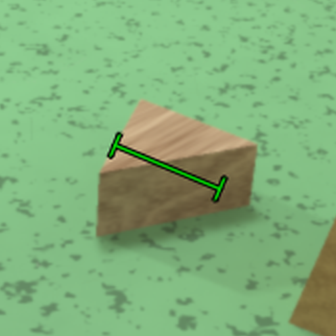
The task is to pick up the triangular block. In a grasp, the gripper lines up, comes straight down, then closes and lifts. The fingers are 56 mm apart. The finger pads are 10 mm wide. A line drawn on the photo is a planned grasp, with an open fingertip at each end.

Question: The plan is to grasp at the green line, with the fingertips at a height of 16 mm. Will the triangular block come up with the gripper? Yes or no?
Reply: Yes
